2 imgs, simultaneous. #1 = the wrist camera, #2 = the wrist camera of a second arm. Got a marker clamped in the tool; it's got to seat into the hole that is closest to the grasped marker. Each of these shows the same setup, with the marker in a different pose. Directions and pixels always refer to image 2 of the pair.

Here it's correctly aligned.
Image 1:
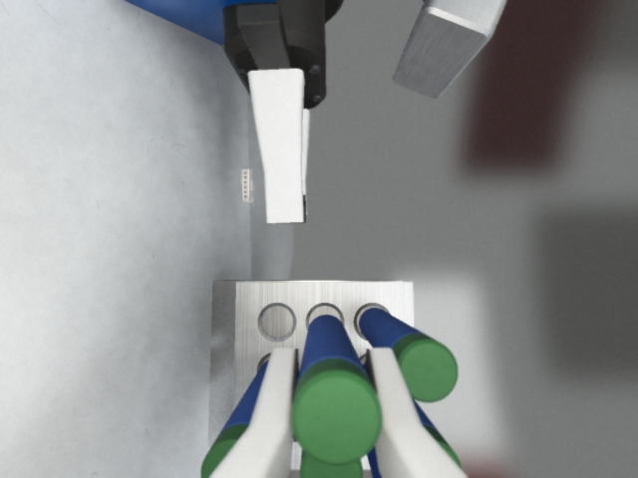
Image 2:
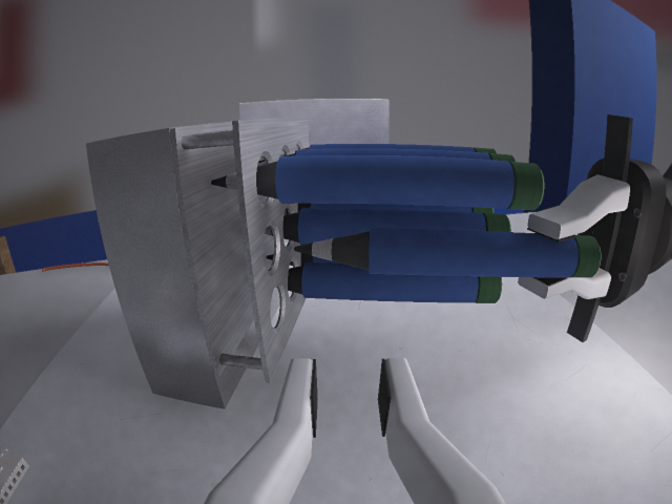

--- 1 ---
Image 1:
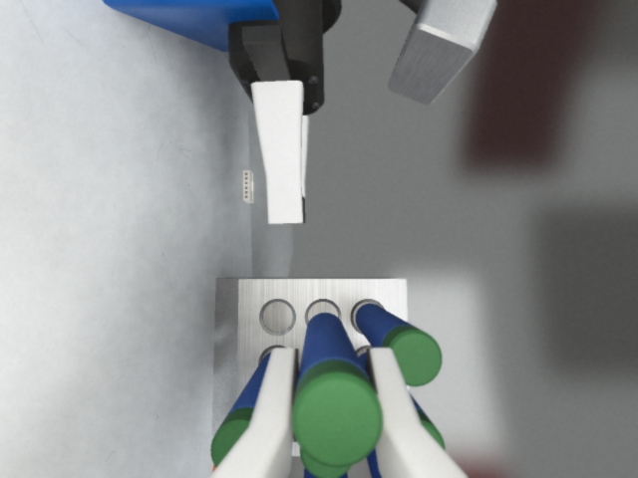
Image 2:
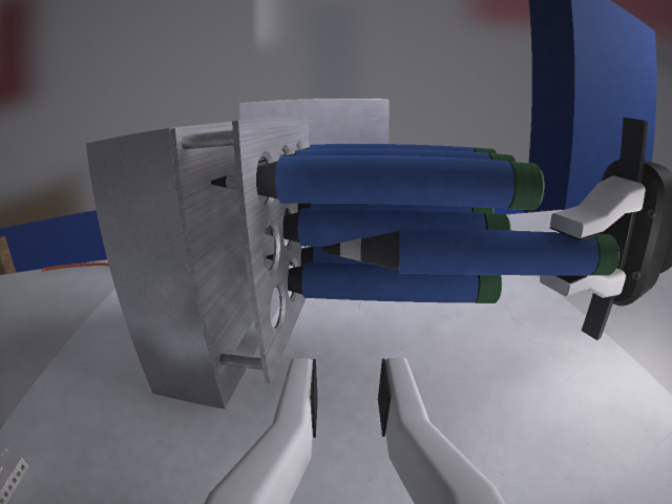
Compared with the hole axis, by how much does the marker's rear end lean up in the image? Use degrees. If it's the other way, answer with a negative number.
0
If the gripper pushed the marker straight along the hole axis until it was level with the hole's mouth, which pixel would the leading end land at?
(272, 247)

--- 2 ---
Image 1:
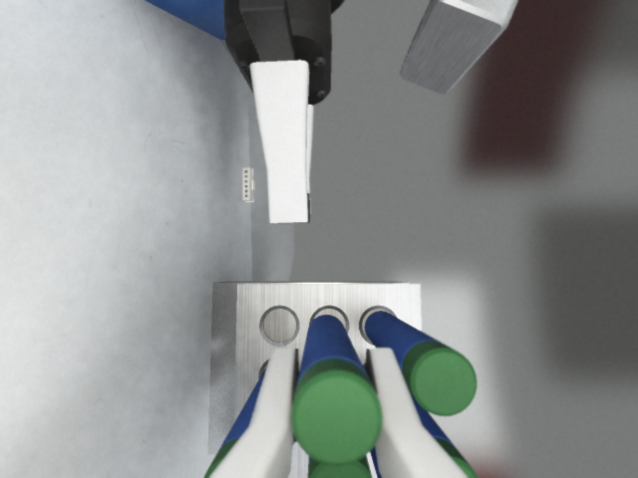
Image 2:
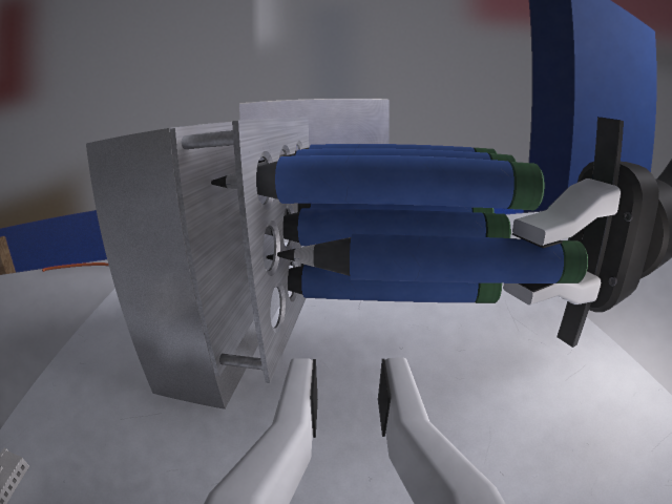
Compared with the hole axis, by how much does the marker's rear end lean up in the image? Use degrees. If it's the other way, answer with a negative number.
0
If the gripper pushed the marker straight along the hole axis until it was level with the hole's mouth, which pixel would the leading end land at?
(271, 254)

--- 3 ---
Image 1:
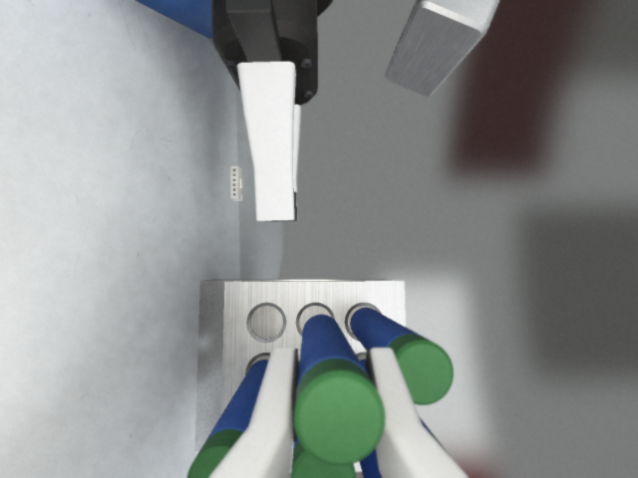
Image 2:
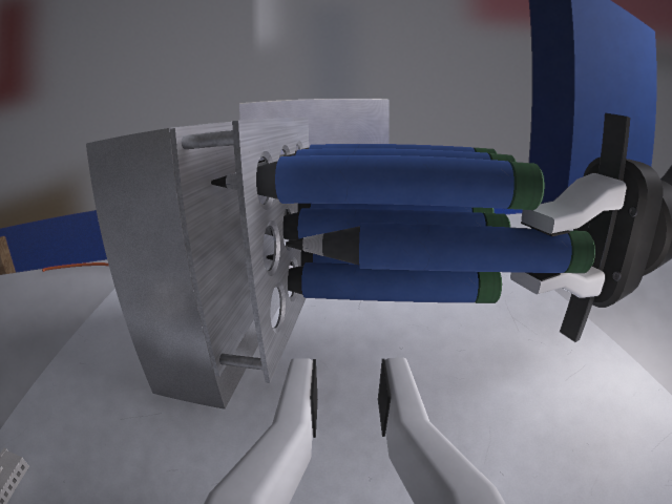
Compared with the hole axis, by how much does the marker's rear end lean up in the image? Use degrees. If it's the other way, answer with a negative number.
0
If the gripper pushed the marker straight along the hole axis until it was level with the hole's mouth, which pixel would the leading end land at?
(272, 243)
